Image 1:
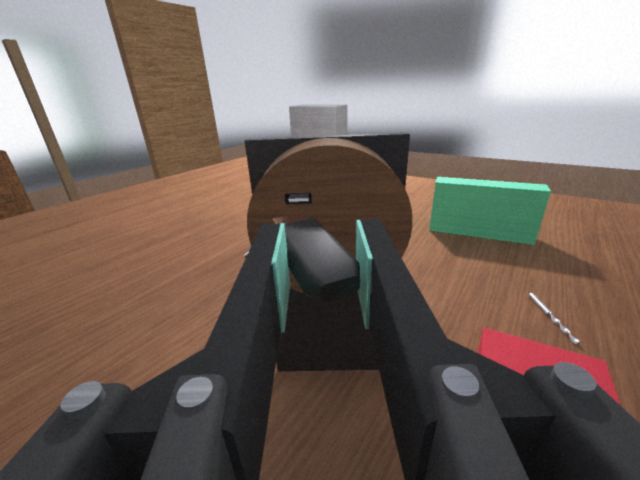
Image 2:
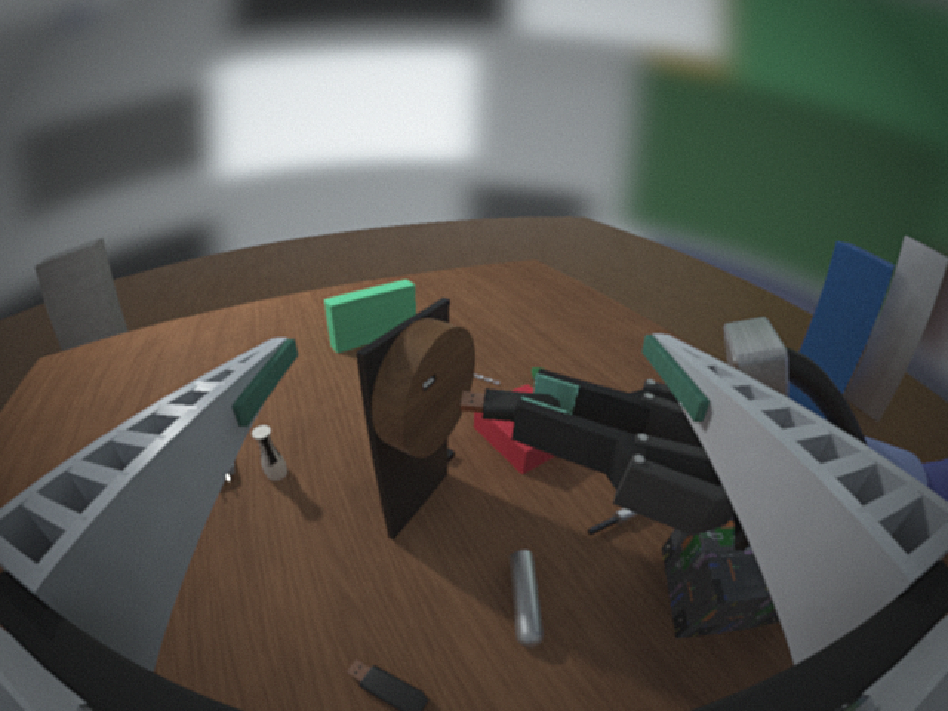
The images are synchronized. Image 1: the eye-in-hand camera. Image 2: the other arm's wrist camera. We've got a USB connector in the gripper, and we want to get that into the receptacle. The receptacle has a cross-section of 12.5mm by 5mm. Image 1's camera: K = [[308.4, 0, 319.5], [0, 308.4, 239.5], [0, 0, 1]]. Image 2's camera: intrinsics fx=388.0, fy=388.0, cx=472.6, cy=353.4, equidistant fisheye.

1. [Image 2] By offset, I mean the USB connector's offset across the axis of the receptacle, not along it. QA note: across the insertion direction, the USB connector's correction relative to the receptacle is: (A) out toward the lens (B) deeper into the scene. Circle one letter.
B
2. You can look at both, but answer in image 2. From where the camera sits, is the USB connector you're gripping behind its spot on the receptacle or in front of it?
In front
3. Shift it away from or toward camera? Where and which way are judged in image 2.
Away
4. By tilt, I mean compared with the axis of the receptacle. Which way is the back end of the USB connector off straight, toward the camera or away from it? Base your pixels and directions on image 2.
Away from the camera, by 18°.
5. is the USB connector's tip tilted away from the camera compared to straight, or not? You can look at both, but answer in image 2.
no
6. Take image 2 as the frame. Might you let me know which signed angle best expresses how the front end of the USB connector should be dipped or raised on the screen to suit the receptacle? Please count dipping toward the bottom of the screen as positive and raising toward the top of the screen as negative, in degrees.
-14°
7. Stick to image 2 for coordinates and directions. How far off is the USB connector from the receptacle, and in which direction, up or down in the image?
3.6 mm down
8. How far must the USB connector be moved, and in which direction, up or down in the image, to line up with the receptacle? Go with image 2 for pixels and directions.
3.6 mm up
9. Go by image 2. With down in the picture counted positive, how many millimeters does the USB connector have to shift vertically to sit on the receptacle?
-3.6 mm
